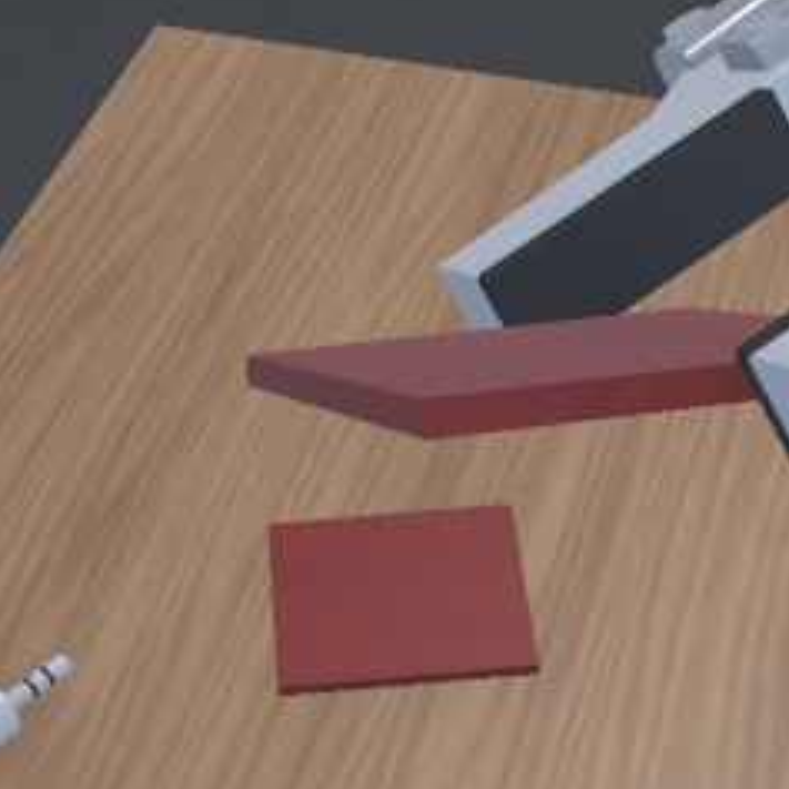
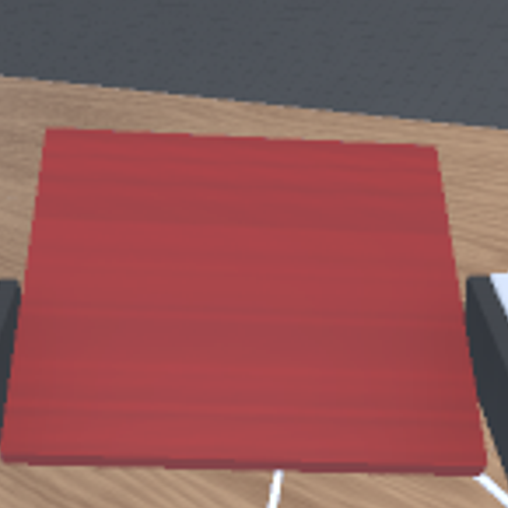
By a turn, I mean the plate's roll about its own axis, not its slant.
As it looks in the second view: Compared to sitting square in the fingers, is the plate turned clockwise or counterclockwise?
clockwise

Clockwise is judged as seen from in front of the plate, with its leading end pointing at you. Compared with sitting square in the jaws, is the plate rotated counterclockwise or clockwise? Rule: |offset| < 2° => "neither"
counterclockwise

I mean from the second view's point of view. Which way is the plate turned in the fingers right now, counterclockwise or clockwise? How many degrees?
4° clockwise
